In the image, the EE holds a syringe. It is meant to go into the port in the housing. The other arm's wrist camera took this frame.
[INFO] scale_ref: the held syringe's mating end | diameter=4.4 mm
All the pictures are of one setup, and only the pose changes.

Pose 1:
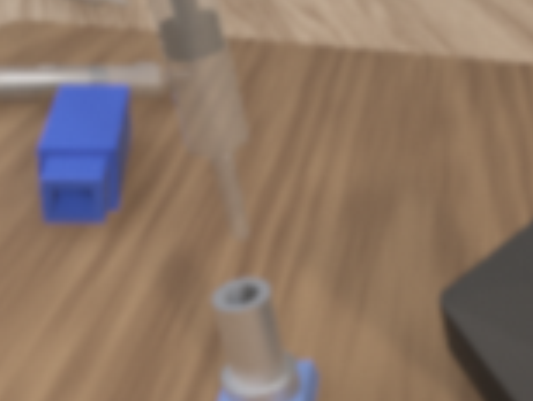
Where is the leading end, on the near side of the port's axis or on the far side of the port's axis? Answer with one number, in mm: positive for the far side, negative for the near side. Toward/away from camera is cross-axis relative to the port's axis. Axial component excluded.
2

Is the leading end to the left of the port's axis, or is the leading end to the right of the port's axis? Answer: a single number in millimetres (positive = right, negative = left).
3

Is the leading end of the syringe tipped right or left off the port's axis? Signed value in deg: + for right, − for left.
0.7
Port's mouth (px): (241, 294)
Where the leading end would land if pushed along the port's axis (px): (252, 285)

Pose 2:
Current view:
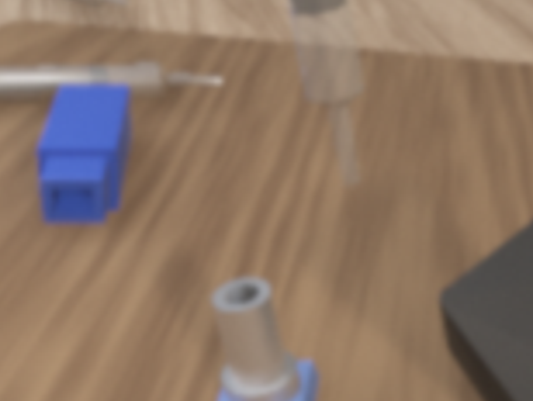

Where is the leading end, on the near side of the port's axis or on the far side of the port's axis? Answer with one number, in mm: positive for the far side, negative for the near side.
21

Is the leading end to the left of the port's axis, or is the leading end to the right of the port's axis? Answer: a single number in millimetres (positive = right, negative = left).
26

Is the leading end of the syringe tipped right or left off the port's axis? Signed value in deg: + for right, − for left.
0.5
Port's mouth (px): (241, 294)
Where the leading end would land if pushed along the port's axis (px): (357, 218)

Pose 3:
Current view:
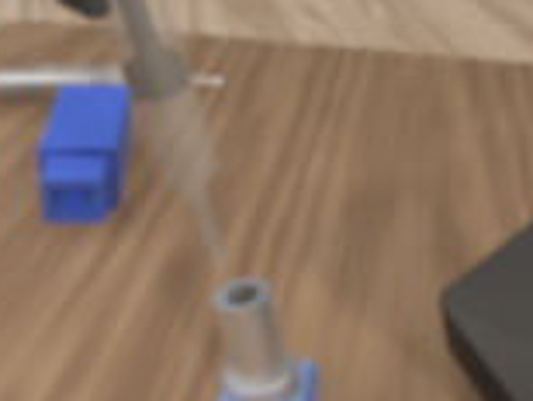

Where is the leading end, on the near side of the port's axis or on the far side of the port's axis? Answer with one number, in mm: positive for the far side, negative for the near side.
4

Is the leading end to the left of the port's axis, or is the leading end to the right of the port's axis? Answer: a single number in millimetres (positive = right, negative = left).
-3

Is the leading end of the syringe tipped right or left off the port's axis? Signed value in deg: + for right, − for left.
3.8
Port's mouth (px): (241, 294)
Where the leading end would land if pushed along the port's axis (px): (224, 288)

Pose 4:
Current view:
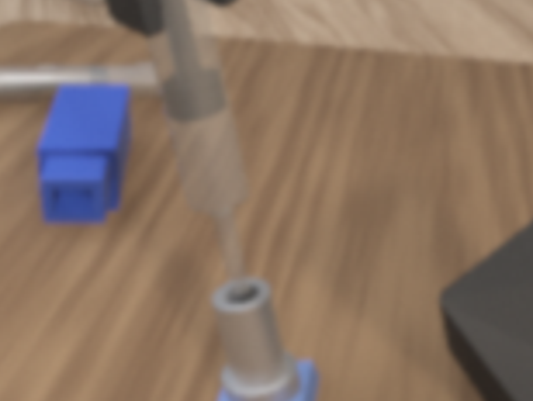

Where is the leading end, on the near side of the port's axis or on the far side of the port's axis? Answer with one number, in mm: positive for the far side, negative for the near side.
0

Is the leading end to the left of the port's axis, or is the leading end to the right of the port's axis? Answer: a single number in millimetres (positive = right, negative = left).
0

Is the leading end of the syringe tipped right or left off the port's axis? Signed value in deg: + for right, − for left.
0.0
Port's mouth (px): (241, 294)
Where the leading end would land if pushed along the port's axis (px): (241, 294)

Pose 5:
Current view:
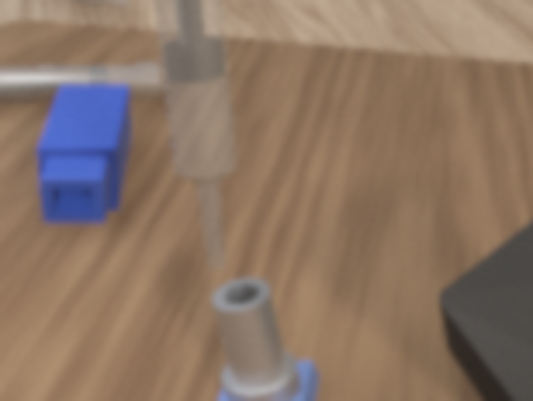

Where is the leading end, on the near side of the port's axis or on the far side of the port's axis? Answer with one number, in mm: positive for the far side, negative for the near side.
1

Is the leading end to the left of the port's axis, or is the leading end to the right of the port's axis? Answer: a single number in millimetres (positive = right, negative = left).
-3

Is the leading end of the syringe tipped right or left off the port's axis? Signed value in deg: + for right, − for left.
-6.8
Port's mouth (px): (241, 294)
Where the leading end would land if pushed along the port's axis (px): (224, 295)
